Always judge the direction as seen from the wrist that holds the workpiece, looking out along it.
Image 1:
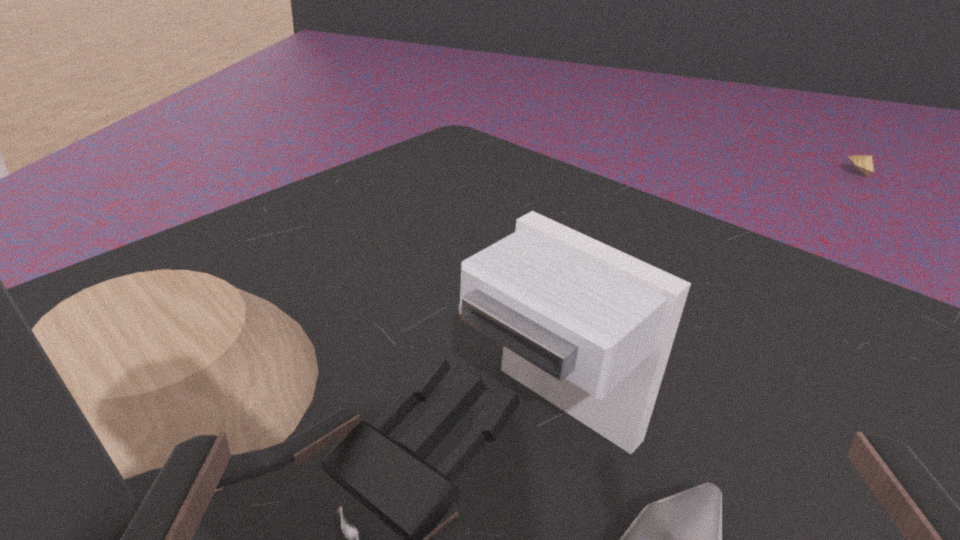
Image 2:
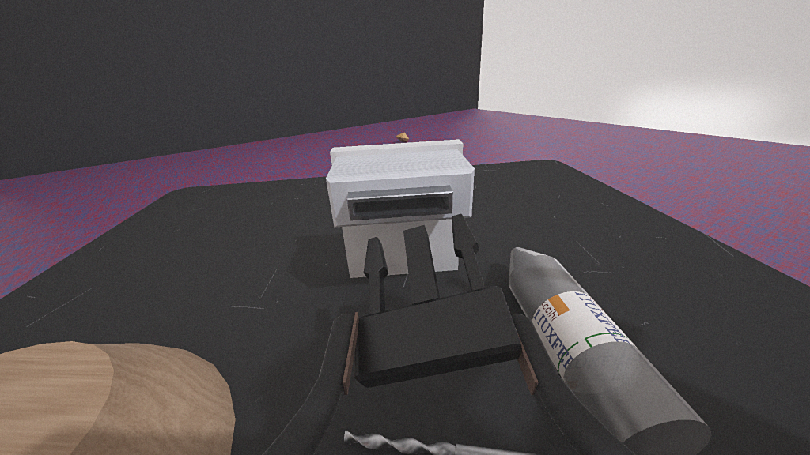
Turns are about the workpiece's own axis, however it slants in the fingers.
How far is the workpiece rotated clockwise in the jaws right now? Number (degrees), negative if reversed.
-17
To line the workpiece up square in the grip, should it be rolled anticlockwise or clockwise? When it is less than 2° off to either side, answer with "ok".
Clockwise
